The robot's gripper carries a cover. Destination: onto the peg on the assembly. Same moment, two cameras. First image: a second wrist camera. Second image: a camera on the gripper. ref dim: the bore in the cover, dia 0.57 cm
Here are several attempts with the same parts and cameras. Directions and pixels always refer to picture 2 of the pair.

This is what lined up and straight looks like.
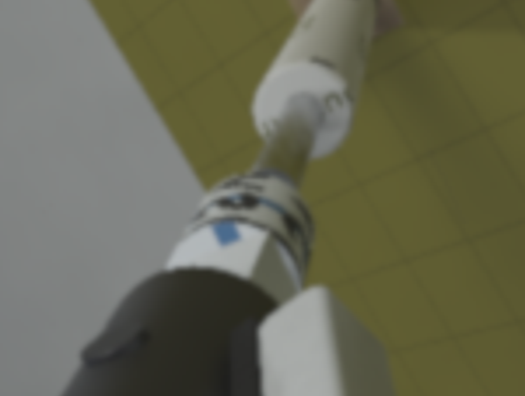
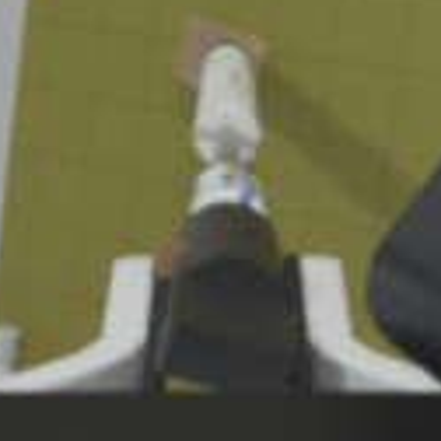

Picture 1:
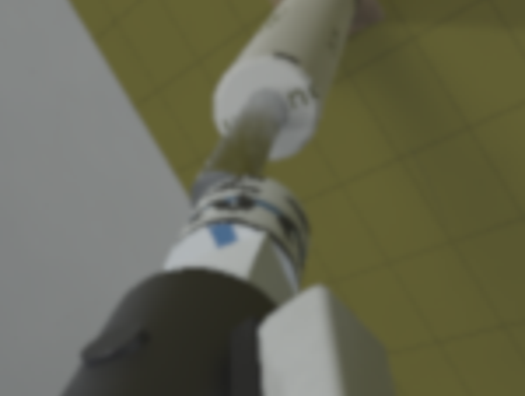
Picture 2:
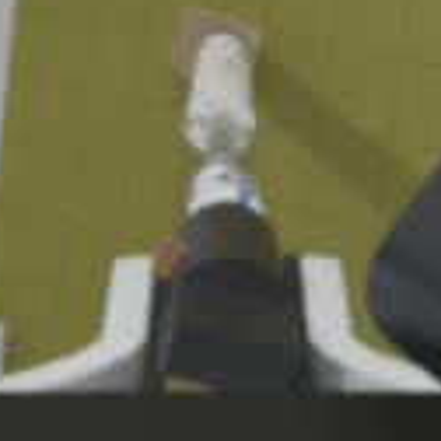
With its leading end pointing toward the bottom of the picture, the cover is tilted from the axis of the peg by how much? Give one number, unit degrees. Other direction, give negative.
0

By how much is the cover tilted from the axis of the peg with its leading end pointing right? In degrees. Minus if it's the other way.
-1

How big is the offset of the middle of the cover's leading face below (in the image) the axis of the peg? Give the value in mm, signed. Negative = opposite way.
+4.0
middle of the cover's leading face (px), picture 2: (224, 197)
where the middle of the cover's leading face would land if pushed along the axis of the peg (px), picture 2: (224, 195)
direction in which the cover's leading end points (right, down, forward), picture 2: [-0.01, -0.23, 0.97]

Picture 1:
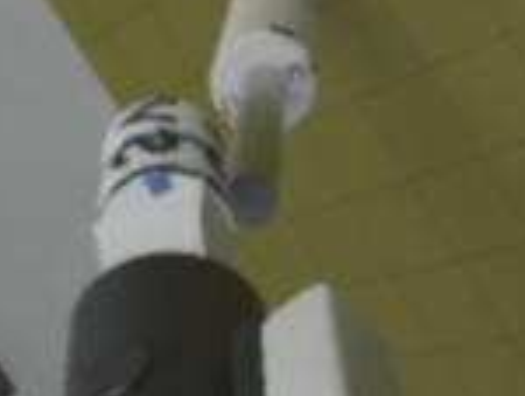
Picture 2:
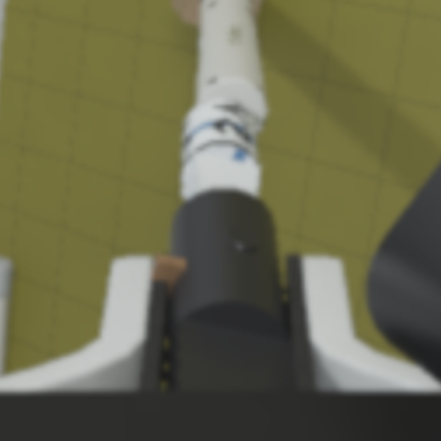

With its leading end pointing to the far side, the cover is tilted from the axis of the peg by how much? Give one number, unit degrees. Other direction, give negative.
-10

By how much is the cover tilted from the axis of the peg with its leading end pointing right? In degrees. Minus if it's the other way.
-1

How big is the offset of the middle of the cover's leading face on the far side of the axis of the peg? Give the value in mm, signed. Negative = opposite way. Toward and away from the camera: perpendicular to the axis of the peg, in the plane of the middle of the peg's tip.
-8.6
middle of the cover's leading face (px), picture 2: (218, 131)
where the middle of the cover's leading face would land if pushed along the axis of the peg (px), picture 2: (218, 129)
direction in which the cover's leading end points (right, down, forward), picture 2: [-0.03, -0.49, 0.87]

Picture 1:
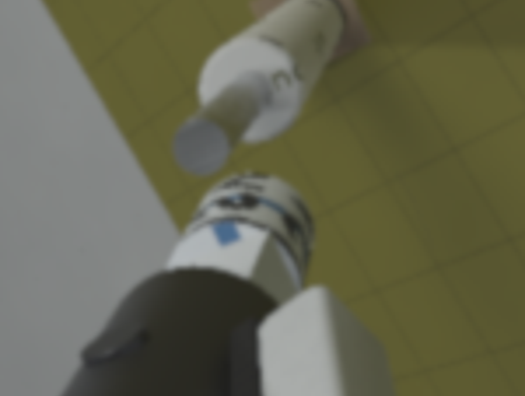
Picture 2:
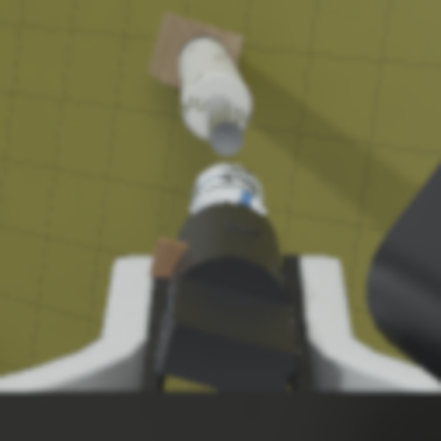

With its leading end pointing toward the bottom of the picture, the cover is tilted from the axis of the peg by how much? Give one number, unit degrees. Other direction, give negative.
-3

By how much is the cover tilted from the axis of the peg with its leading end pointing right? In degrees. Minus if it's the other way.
+3

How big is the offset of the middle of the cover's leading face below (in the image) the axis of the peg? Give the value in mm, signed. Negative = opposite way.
+8.7
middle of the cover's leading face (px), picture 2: (227, 198)
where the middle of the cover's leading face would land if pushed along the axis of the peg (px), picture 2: (226, 193)
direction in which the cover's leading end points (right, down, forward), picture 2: [0.00, -0.22, 0.97]

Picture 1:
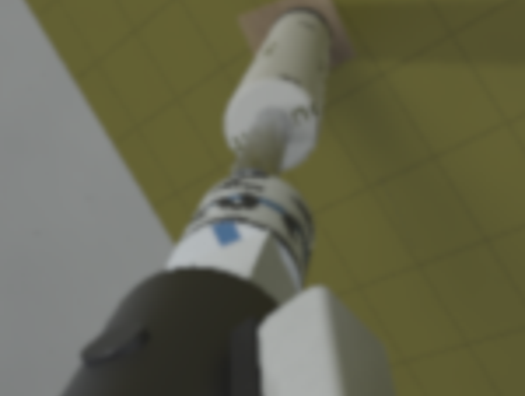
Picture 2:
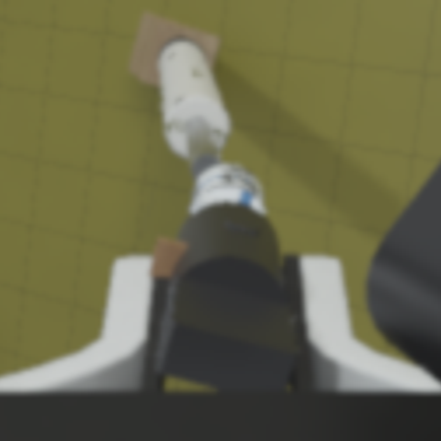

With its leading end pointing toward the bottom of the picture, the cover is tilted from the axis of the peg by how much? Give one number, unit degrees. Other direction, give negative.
0

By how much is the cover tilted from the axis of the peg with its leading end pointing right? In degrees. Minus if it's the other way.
+4

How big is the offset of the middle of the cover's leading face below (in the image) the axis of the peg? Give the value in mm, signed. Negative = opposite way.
+0.4
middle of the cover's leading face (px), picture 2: (227, 198)
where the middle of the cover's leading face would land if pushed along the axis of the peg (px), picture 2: (220, 172)
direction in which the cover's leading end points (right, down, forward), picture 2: [0.00, -0.22, 0.97]

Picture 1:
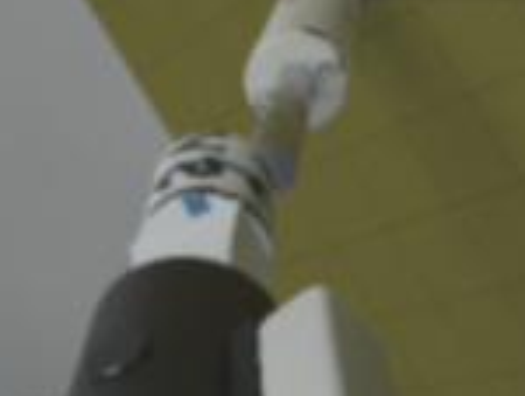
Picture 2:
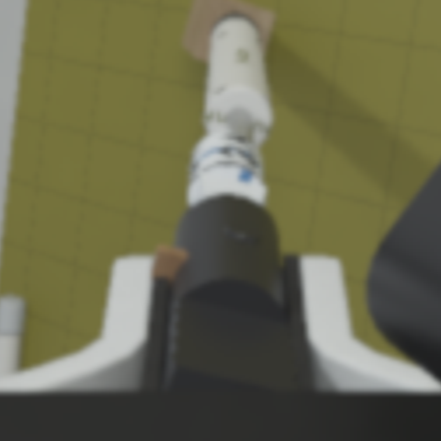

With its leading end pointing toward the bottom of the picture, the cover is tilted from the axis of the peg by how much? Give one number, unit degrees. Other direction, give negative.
-6

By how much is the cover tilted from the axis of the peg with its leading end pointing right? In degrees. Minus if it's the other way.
0

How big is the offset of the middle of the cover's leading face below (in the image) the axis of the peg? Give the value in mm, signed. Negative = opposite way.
-3.6
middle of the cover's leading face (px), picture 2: (226, 164)
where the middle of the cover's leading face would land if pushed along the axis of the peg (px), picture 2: (226, 149)
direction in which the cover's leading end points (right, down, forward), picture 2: [0.00, -0.36, 0.93]
